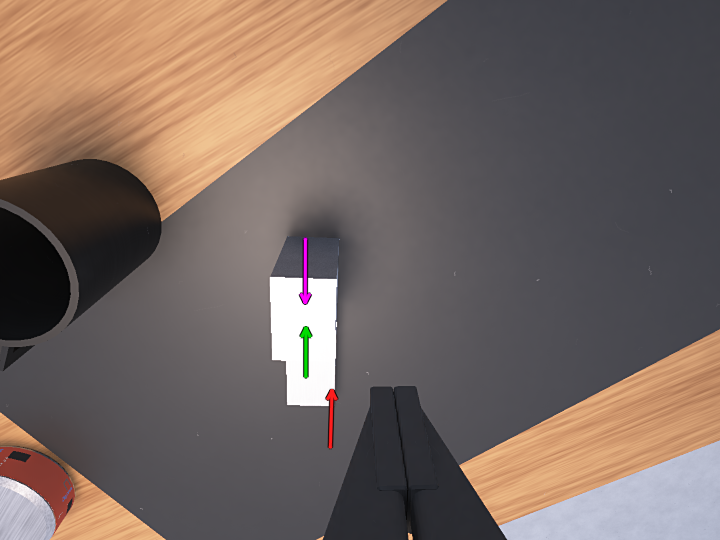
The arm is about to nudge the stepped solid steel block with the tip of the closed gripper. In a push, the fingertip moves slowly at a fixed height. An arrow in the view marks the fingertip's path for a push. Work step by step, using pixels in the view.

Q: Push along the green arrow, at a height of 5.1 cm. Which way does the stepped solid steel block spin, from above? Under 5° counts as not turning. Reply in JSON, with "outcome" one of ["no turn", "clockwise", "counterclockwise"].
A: Center of mass: (309, 310)
Path: (305, 376) to (305, 328)
The line of the push goes through the center of mass.
That leaves almost no lever to turn it.
Answer: {"outcome": "no turn"}
